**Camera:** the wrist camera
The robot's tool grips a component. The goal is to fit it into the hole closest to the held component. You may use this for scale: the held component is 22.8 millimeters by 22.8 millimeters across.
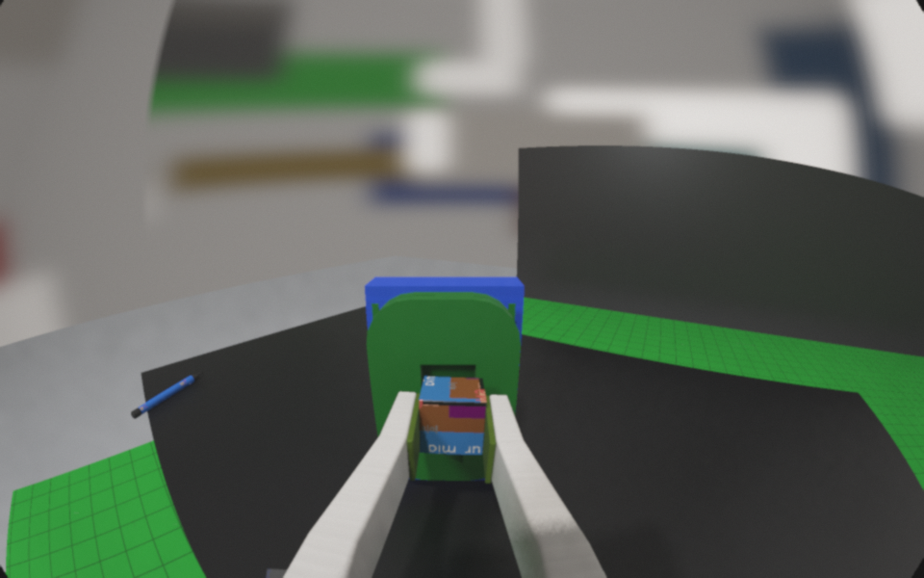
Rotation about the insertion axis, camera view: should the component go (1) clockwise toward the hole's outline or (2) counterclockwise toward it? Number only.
2
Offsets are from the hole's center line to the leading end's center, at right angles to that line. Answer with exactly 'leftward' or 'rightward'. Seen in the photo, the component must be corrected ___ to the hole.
leftward
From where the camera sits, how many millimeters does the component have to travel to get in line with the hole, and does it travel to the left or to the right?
2 mm, to the left
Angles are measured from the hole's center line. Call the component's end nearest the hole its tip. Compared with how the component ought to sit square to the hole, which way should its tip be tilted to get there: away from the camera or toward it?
Toward it
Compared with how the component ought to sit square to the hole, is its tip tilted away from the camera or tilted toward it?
Away from the camera
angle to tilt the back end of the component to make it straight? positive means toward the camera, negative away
-4°
